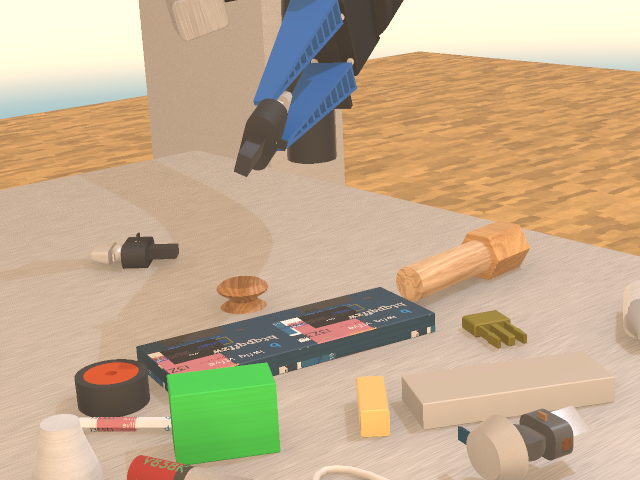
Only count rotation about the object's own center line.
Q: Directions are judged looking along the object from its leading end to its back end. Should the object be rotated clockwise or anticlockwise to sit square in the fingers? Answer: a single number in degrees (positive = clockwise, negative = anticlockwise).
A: -27
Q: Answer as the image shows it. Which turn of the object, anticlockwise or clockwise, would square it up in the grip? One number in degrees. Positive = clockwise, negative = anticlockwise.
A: -27
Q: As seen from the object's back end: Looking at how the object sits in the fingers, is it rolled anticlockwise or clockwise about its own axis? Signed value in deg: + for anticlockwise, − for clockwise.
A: +27
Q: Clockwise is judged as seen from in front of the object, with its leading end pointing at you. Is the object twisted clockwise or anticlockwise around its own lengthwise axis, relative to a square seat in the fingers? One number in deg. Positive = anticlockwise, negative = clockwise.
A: -27
